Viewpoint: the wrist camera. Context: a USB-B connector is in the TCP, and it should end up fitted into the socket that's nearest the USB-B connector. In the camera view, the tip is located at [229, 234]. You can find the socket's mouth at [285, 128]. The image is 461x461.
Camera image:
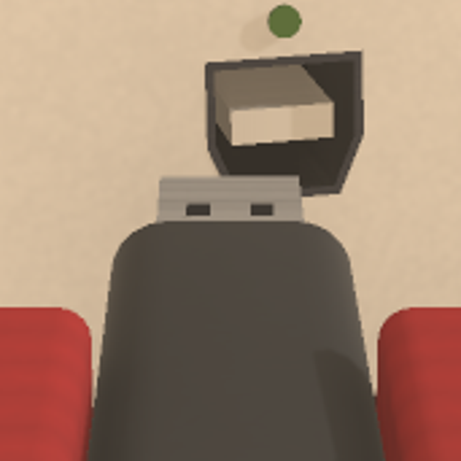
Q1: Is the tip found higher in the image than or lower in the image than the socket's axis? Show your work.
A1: Tip at [229, 234], socket at [285, 128]
Gap along the axis ≈ 5.6 mm
Pushed straight in, it lands at [210, 202]
Its miss has a component of 69.5 px toward the bottom of the picture
Scale that way ≈ 15.6 px/mm
Offset = 69.5 / 15.6 = 4.5 mm
Answer: lower
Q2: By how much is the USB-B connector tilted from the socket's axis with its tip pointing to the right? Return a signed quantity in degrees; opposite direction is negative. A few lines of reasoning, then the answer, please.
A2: Tip at [229, 234]
20 mm back along its center line: [232, 384]
If it were straight, that would be at [311, 378]
The difference has a component of 77.1 px to the left
At about 20.12 px/mm, that's 77.1 / 20.12 = 3.8 mm
Its tail end leans asin(3.8 / 20) = 11° that way, so its tip points to the right
Answer: +11
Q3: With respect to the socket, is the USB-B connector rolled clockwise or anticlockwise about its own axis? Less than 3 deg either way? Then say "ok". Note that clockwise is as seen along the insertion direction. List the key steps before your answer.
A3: Across its tip, its midline runs from [160, 234] to [297, 234]
Matched to the socket, that would run from [160, 236] to [297, 232]
So it's rolled about 1° clockwise
Answer: ok
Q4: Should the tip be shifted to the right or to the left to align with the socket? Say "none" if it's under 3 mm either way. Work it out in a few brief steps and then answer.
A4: Tip at [229, 234], socket at [285, 128]
Gap along the axis ≈ 5.6 mm
Pushed straight in, it lands at [210, 202]
Its miss has a component of 74.5 px to the left
Scale that way ≈ 16.12 px/mm
Offset = 74.5 / 16.12 = 4.6 mm
Answer: right
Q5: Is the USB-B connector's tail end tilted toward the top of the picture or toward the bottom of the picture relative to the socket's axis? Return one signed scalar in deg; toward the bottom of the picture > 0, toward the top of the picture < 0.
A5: 0
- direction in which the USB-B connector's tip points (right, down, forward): [0.00, -0.26, 0.97]
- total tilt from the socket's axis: 11 deg
